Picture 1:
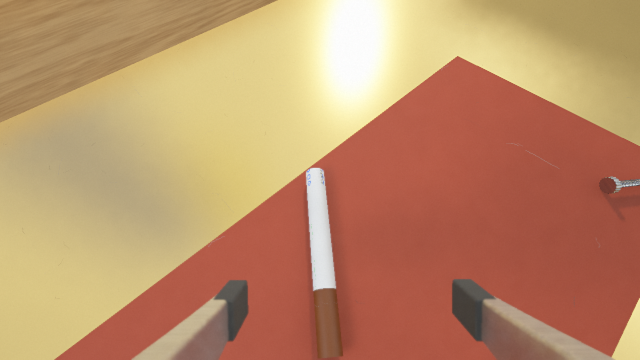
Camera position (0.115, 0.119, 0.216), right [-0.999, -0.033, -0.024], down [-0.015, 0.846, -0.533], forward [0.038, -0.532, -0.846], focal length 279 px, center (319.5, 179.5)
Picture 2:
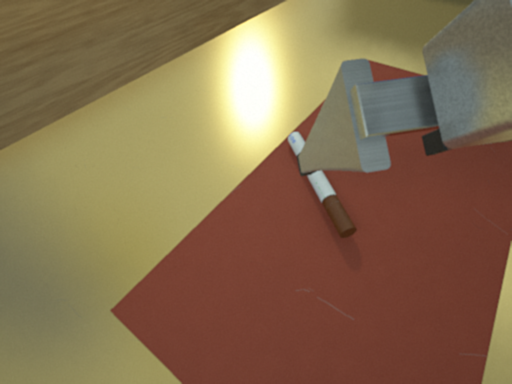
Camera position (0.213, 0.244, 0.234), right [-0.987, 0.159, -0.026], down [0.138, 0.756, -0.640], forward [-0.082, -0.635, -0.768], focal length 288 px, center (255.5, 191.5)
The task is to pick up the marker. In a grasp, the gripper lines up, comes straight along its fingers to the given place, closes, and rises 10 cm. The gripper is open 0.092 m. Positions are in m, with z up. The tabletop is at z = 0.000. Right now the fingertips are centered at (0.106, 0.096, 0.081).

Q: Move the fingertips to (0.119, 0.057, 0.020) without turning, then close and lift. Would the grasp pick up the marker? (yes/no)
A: no

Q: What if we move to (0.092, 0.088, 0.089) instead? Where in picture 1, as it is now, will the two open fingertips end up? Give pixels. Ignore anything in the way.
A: (278, 275) and (487, 274)

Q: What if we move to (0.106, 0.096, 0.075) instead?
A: (251, 299) and (446, 298)
